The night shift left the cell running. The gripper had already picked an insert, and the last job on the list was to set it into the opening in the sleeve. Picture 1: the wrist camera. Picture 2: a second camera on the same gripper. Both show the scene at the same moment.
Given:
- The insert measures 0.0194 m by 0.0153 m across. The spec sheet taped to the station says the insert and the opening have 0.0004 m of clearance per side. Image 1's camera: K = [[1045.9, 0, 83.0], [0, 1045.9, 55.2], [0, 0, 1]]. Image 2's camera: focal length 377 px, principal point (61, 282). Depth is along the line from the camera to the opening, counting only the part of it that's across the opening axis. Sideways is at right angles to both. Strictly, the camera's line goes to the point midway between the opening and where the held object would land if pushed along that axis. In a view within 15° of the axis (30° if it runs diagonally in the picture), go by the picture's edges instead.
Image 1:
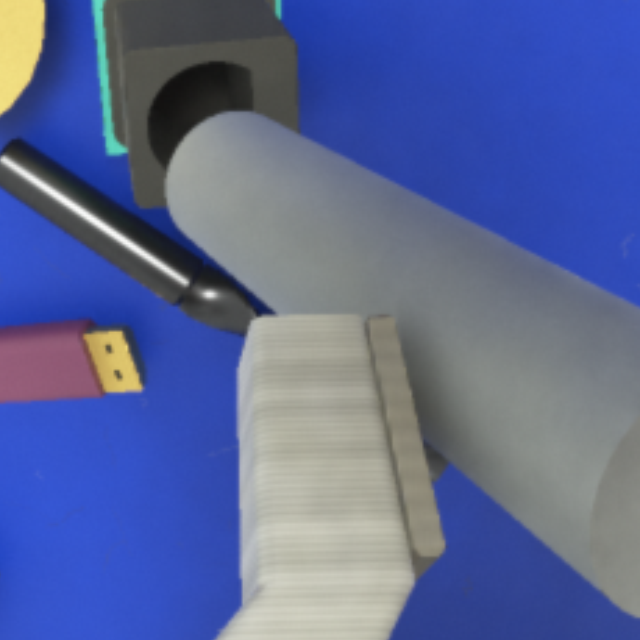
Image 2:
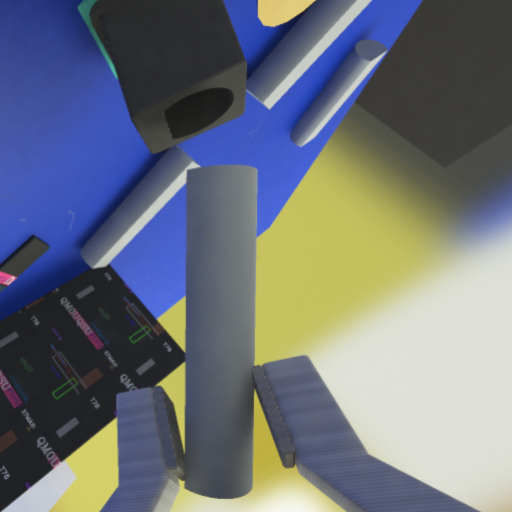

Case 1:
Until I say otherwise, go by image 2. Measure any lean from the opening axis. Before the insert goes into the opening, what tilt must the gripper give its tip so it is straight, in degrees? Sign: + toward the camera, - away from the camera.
-4.3°
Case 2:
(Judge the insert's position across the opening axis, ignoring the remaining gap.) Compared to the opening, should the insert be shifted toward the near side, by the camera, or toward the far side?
Toward the far side, 1.3 mm.
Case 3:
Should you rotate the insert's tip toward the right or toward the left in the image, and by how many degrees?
Toward the left, 17.9°
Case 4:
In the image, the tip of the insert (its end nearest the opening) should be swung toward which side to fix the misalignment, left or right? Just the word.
left
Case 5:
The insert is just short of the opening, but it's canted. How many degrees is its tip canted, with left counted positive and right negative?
-17.9°
